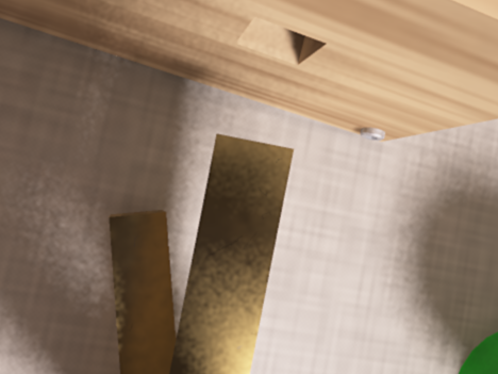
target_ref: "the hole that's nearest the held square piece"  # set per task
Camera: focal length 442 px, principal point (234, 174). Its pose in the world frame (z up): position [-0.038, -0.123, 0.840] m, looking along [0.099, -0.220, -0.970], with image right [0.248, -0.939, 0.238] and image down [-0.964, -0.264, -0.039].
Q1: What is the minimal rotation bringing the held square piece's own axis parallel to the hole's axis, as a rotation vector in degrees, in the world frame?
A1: [0, 5, -5]

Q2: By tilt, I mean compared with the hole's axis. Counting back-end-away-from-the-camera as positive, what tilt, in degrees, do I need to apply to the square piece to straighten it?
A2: -6 degrees

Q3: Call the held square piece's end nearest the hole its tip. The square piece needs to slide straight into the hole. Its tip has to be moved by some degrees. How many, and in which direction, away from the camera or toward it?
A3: 6 degrees, away from the camera.

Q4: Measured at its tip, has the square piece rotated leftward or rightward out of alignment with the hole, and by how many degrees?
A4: Leftward, 3°

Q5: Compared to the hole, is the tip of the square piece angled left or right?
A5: Left.

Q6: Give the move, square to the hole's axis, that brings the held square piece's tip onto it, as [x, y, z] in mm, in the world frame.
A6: [0.0, 0.0, 0.1]

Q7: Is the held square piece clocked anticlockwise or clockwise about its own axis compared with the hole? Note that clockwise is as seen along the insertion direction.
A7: anticlockwise

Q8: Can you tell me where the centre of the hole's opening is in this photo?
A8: (278, 43)

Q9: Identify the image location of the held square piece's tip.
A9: (252, 143)

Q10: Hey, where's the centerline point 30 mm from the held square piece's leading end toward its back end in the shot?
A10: (207, 372)

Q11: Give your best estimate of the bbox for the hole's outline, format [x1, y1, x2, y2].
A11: [235, 16, 327, 65]

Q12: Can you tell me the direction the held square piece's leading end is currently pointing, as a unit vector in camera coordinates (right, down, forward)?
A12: [0.19, -0.98, 0.00]

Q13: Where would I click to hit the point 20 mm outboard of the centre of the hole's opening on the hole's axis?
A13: (240, 190)

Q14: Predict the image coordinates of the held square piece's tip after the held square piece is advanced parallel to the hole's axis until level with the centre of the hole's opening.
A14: (278, 43)
